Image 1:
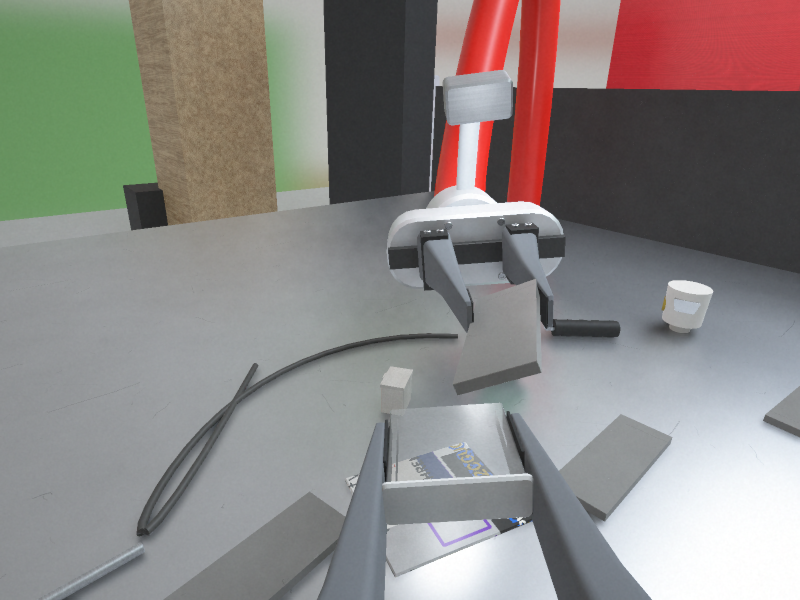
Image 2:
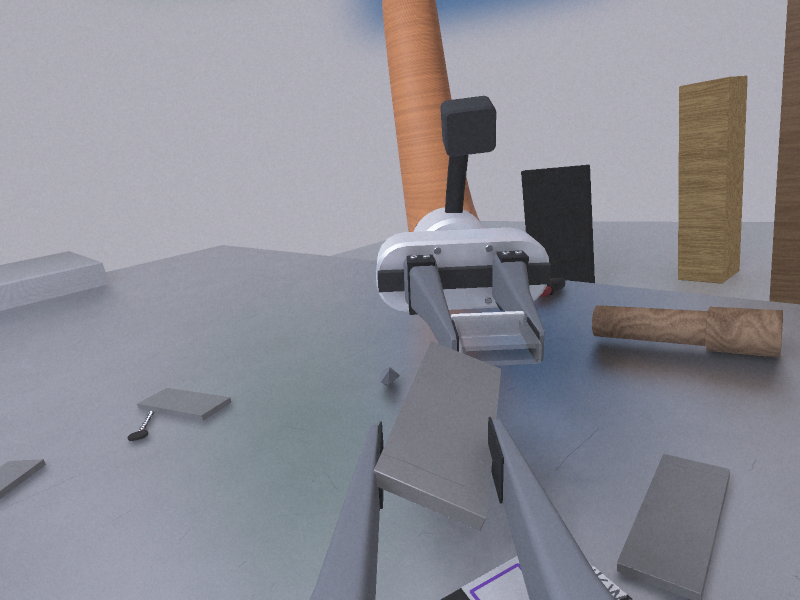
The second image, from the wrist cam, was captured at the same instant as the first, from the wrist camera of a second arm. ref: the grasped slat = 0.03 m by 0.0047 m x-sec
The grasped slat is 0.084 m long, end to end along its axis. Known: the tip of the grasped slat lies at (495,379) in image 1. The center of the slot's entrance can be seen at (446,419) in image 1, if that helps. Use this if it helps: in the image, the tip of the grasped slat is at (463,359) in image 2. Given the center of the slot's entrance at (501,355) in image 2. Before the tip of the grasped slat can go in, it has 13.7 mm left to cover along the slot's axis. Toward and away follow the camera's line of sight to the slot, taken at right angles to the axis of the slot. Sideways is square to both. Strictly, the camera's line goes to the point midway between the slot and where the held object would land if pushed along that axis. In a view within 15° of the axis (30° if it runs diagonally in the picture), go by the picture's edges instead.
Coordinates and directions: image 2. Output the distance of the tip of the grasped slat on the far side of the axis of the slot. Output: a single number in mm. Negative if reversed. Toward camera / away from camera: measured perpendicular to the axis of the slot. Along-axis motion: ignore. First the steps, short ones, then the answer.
Image 2: tip at (463,359), slot at (501,355)
Image 1: tip at (495,379), slot at (446,419)
Let g be the gap along the axis, d the offset away from image 2's camera, and s the offset to the right in image 2
s ≈ -15.1 mm
In image 2 it looks -4.3 mm out along the axis: 0.47 g + 0.88 d + 0.06 s = -4.3
In image 1 it looks 11.2 mm out along the axis: 0.55 g - 0.77 d + 0.32 s = 11.2
Solving: g = 13.6 mm, d = -11.1 mm
Answer: -11.1
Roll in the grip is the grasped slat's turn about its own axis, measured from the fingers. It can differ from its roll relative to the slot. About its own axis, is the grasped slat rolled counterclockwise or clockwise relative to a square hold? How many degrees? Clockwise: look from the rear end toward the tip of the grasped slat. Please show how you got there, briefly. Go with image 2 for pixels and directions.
Across its tip, its midline runs from (429,345) to (499,373)
Square in the fingers, that would run from (427,357) to (501,361)
So it's rolled about 21° clockwise
Answer: Clockwise, 21°
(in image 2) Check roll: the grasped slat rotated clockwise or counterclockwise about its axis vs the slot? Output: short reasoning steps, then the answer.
Across its tip, its midline runs from (429,345) to (499,373)
Matched to the slot, that would run from (427,357) to (501,361)
So it's rolled about 21° clockwise
Answer: Clockwise
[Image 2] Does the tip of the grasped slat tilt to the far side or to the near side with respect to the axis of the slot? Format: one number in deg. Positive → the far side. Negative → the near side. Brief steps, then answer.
Tip at (463,359)
50 mm back along its center line: (446,427)
If it were straight, that would be at (484,430)
The difference has a component of 12.6 px to the near side
At about 2.77 px/mm, that's 12.6 / 2.77 = 4.5 mm
Its rear end leans asin(4.5 / 50) = 5° that way, so its tip points to the far side
Answer: 5
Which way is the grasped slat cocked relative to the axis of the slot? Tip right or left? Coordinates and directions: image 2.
Right
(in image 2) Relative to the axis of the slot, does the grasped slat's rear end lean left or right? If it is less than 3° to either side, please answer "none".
Left
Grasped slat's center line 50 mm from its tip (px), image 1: (504,320)
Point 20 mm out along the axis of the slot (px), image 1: (442,387)
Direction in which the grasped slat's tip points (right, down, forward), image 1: [-0.23, 0.36, -0.90]
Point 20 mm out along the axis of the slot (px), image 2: (510,377)
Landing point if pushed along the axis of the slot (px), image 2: (460,345)
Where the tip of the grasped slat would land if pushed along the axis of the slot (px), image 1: (503,400)
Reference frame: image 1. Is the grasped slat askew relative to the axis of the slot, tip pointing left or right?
Left
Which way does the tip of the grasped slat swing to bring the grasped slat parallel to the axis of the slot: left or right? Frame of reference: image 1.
Right
